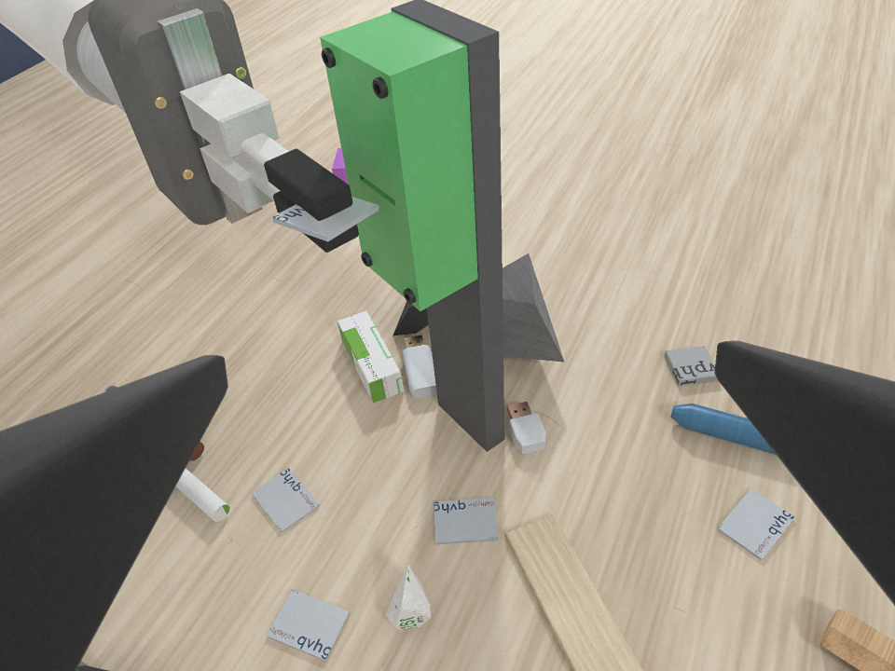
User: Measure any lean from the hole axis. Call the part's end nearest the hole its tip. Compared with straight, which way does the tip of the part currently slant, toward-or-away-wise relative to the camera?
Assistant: Away from the camera

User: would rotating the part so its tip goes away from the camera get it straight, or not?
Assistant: no

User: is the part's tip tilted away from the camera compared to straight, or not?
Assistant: yes

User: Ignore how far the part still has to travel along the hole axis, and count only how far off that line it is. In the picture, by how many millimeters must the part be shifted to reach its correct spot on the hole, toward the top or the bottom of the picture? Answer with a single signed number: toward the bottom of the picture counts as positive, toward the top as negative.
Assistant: +0.8 mm

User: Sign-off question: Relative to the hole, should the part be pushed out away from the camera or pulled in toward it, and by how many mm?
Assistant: In toward the camera, 1.5 mm

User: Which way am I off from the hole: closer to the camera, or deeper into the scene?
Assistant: Deeper into the scene.

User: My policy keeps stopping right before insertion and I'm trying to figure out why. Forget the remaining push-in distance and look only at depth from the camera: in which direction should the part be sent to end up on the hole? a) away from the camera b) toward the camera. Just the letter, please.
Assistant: b
